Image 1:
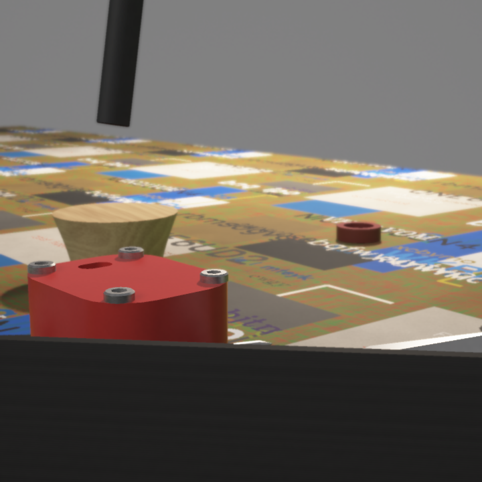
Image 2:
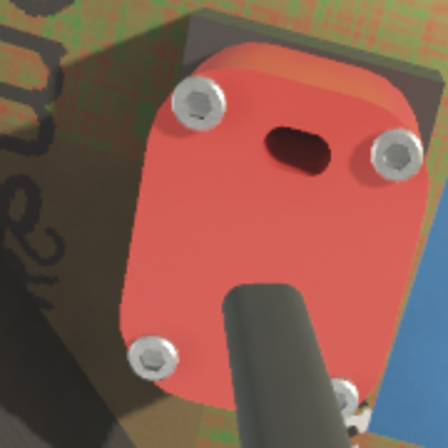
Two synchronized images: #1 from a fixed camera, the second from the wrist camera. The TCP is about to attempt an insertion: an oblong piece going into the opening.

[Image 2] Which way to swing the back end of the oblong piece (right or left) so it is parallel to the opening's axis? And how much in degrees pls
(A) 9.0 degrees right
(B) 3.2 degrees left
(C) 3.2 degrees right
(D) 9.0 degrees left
D

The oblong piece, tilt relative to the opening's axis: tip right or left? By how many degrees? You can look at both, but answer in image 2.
9.0 degrees left

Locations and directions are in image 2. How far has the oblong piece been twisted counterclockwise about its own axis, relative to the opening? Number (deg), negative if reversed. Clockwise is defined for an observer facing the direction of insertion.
12.2

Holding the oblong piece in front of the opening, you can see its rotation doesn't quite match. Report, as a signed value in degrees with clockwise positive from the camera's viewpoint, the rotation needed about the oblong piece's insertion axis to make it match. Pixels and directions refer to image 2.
+12.2 degrees

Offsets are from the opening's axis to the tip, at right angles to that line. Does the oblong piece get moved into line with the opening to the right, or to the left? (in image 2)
right

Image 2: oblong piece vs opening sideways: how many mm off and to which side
1.9 mm, left

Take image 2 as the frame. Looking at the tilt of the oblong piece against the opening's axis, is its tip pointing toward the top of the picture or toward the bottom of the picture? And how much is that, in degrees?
2.6 degrees up

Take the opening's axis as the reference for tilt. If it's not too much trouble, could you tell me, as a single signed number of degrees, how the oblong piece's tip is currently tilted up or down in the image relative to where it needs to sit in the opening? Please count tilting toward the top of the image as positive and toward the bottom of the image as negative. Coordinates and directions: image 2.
+2.6°

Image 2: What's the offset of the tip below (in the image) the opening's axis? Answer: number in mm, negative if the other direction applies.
9.3

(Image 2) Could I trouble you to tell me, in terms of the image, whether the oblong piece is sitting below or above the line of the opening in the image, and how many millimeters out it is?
Below, 9.3 mm

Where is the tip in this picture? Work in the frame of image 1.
(113, 125)

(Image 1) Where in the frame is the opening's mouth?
(95, 265)

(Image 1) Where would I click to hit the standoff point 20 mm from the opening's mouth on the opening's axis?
(92, 185)

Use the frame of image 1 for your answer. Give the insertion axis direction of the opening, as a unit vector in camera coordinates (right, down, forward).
[0.00, 0.98, 0.19]

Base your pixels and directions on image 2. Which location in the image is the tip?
(263, 306)

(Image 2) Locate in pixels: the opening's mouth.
(296, 151)

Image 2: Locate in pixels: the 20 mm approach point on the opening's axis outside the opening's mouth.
(286, 185)

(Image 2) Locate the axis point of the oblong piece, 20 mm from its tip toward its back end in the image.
(281, 384)

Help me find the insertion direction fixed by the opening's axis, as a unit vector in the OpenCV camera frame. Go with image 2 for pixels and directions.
[-0.03, -0.43, 0.90]

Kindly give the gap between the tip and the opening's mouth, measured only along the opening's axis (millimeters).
34.8

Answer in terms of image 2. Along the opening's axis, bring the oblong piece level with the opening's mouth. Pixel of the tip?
(285, 224)

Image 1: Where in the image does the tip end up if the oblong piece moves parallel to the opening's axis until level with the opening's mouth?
(117, 271)

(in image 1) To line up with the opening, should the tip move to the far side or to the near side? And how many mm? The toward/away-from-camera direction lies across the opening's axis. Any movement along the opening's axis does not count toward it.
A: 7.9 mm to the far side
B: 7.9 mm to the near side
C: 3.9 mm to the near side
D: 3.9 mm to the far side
A

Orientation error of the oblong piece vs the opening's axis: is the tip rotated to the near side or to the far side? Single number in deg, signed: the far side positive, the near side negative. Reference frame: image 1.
-4.7

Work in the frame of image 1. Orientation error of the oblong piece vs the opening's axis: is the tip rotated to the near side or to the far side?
Near side
